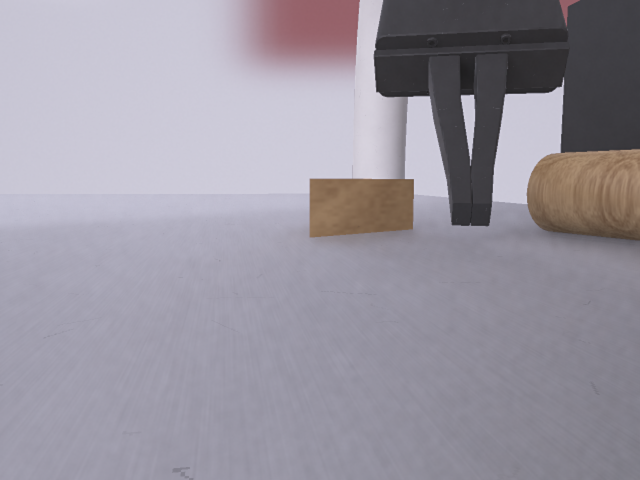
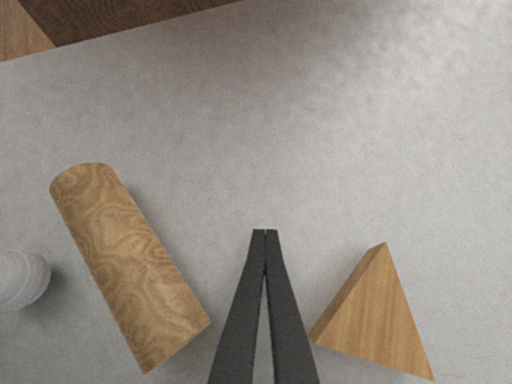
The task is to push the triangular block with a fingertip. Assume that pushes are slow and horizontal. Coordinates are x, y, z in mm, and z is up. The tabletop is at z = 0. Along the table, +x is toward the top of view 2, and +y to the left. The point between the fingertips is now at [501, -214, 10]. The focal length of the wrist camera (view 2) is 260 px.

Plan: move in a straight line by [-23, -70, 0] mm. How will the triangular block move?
It slides, and turns clockwise by about 25° (seen from above).
